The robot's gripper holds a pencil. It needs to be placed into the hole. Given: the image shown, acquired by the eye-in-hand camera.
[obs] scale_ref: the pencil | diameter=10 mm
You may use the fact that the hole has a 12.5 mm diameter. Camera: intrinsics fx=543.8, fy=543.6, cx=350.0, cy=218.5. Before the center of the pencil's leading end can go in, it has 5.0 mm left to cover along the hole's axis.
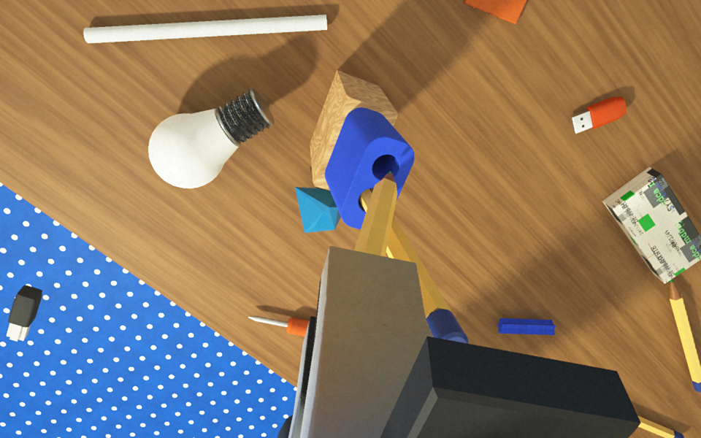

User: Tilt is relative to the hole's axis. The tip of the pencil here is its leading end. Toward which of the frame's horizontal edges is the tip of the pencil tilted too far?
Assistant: Toward the bottom edge

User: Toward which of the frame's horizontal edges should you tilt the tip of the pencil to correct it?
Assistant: Toward the top edge

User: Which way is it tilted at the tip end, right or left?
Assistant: right
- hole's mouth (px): [386, 167]
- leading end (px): [390, 172]
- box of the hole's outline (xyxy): [372, 154, 399, 180]
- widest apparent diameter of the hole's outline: 28 px
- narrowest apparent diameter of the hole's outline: 25 px
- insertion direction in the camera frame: [-0.20, -0.45, 0.87]
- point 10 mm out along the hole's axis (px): [392, 176]
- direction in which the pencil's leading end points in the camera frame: [0.15, -0.40, 0.90]
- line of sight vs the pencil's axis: 20°
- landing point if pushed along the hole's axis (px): [387, 168]
